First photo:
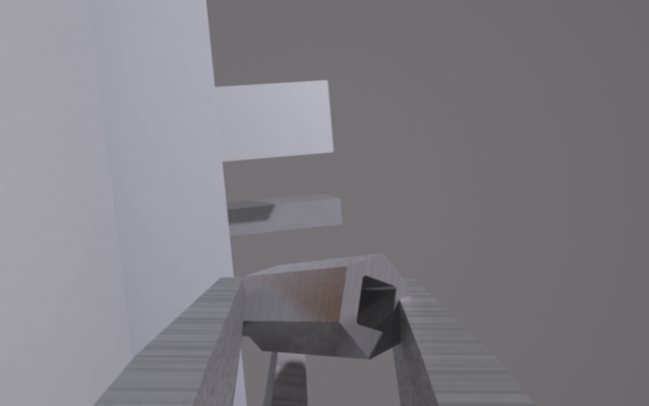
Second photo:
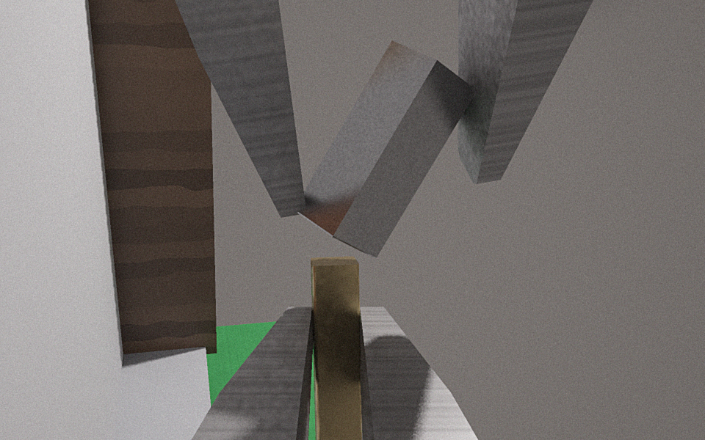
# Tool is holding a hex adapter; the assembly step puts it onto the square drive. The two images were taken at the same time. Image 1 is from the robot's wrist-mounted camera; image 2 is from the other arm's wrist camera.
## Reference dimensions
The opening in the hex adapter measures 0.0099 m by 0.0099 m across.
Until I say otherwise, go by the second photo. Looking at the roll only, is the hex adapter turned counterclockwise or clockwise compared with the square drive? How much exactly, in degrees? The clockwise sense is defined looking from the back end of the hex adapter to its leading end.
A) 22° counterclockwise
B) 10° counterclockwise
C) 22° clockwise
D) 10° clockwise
D
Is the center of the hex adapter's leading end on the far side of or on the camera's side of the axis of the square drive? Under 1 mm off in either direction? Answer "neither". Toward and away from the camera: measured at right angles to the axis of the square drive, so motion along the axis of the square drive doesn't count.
camera's side
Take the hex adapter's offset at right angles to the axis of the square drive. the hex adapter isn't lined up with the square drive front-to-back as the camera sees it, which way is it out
forward, toward the camera
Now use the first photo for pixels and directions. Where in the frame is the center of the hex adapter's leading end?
[269, 307]
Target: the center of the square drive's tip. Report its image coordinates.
[267, 294]
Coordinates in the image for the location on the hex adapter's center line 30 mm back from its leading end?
[351, 305]
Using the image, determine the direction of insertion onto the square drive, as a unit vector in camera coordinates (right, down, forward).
[-0.15, 0.24, 0.96]
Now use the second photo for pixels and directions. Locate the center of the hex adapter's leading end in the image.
[336, 232]
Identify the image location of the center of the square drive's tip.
[334, 260]
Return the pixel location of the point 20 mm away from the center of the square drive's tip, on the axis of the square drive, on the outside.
[332, 165]
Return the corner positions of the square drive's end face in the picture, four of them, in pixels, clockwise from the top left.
[310, 257], [353, 256], [359, 264], [313, 266]
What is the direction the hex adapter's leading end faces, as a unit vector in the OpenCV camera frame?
[-0.51, 0.86, 0.08]
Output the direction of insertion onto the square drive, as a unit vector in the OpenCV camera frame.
[0.02, 0.99, 0.13]
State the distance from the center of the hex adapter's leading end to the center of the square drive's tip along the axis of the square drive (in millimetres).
6.6 mm
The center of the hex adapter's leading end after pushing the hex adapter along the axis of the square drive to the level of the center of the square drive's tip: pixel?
[337, 264]
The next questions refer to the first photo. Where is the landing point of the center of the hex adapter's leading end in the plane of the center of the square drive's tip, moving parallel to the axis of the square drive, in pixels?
[268, 308]
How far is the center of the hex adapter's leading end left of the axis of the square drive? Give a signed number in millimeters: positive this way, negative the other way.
-0.2
